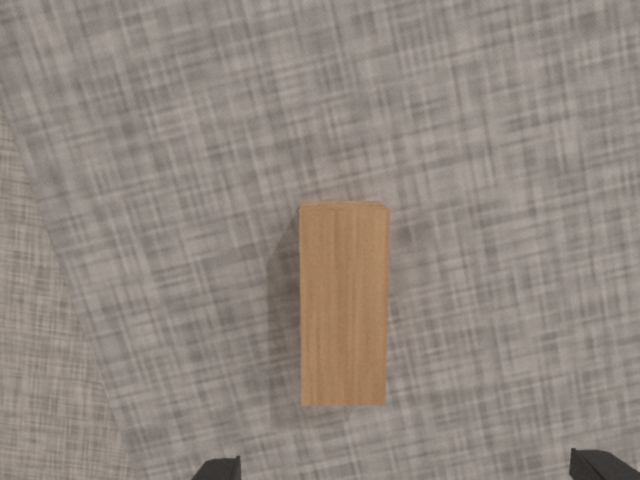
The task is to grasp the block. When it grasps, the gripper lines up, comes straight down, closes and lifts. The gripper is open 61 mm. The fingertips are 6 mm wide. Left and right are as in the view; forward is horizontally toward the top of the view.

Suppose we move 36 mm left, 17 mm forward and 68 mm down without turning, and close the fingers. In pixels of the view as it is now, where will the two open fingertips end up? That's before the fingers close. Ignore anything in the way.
(161, 279) and (351, 275)

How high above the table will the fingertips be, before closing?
9 mm

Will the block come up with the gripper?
No.
